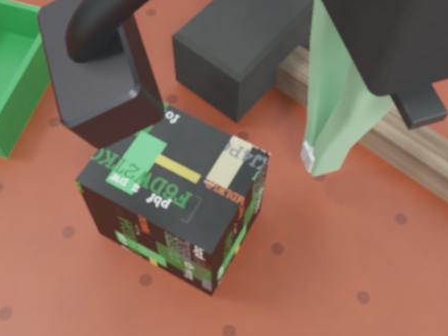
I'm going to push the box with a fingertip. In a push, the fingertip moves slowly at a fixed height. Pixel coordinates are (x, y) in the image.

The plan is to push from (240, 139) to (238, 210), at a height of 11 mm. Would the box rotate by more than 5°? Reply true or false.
true
